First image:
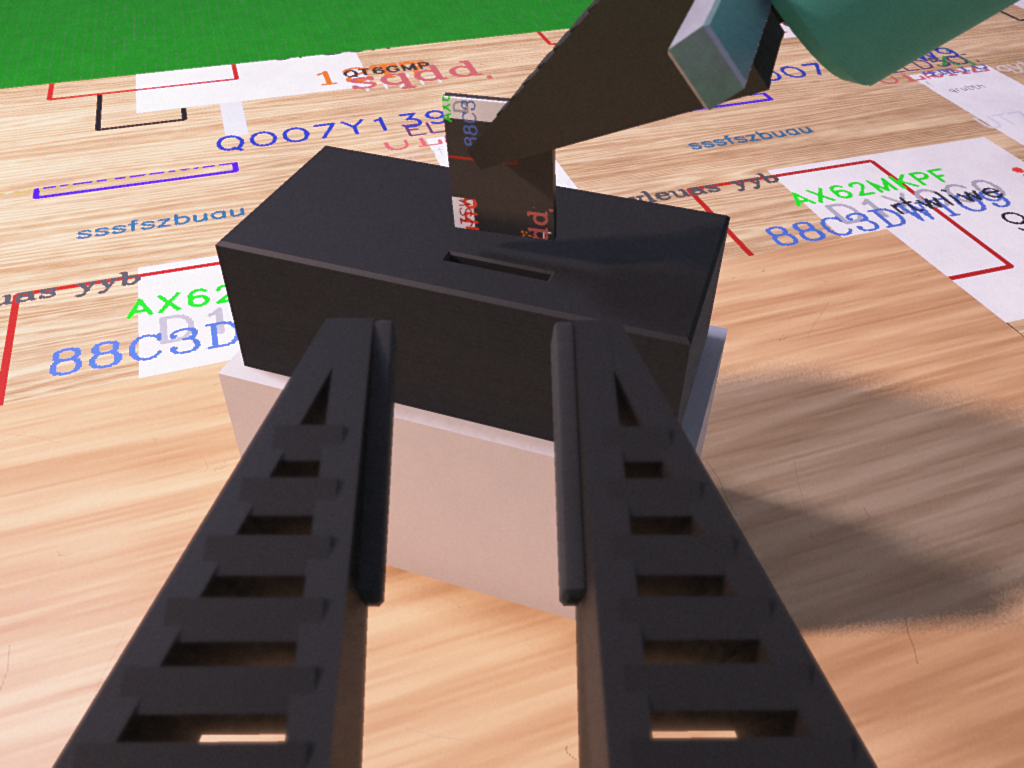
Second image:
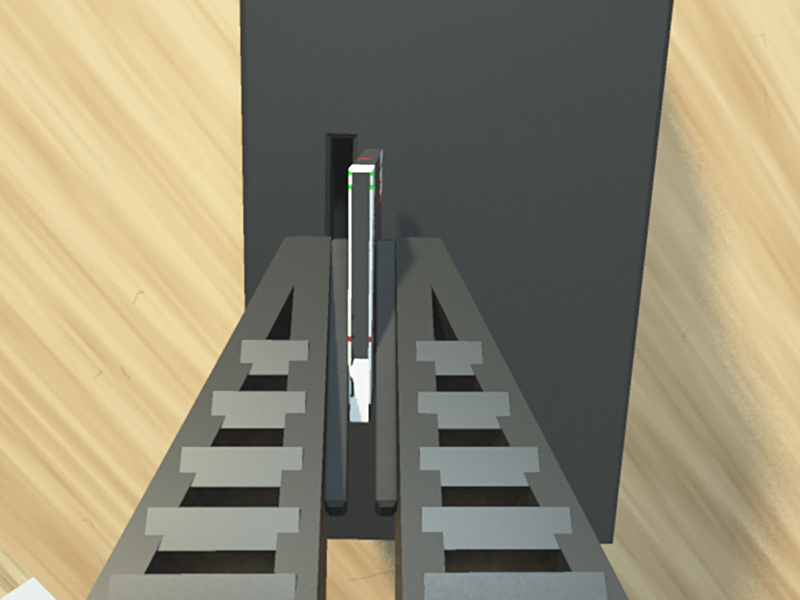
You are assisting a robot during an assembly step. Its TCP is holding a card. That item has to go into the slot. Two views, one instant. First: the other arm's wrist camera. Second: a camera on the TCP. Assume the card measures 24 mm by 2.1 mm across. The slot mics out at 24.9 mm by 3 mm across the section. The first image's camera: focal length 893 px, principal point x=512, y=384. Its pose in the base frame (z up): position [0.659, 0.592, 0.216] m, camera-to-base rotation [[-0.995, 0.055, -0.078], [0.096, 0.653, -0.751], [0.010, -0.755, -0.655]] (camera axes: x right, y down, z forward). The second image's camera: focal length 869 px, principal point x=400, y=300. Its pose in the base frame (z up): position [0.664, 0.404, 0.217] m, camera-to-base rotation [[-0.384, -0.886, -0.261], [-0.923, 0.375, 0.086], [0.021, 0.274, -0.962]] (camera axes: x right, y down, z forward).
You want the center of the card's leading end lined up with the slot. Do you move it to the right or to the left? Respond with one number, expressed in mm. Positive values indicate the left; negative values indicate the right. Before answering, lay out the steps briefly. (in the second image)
Leading end at x=373, y=244, slot at x=340, y=231
Gap along the axis ≈ 6.5 mm
Pushed straight in, it lands at x=373, y=233
Its miss has a component of 32.9 px to the right
Scale that way ≈ 7.41 px/mm
Offset = 32.9 / 7.41 = 4.4 mm
So: 4.4
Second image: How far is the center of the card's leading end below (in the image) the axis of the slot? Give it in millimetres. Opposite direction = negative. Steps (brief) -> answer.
Leading end at x=373, y=244, slot at x=340, y=231
Gap along the axis ≈ 6.5 mm
Pushed straight in, it lands at x=373, y=233
Its miss has a component of 2.2 px toward the bottom of the picture
Scale that way ≈ 7.28 px/mm
Offset = 2.2 / 7.28 = 0.3 mm
So: 0.3
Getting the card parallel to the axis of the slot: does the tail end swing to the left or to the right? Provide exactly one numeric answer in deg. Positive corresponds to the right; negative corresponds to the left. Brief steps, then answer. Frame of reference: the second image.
Leading end at x=373, y=244
30 mm back along its center line: x=361, y=295
If it were straight, that would be at x=370, y=311
The difference has a component of 9.0 px to the left
At about 10.58 px/mm, that's 9.0 / 10.58 = 0.9 mm
Its tail end leans asin(0.9 / 30) = 2° that way, so its leading end points to the right
So: 2
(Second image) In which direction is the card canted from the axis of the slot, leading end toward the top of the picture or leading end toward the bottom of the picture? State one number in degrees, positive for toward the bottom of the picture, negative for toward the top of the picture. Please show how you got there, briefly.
Leading end at x=373, y=244
30 mm back along its center line: x=361, y=295
If it were straight, that would be at x=370, y=311
The difference has a component of 15.2 px toward the top of the picture
At about 10.16 px/mm, that's 15.2 / 10.16 = 1.5 mm
Its tail end leans asin(1.5 / 30) = 3° that way, so its leading end points toward the bottom of the picture
So: 3
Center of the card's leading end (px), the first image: x=505, y=232
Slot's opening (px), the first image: x=498, y=265
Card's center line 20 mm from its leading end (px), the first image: x=500, y=152
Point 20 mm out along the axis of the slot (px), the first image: x=498, y=188
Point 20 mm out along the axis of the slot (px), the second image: x=332, y=266
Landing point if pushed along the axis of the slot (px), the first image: x=505, y=256
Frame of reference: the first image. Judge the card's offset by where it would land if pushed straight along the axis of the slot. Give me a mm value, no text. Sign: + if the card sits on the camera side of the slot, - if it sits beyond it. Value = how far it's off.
-4.1
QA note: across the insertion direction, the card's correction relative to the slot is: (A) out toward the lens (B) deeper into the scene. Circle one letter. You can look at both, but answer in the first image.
A
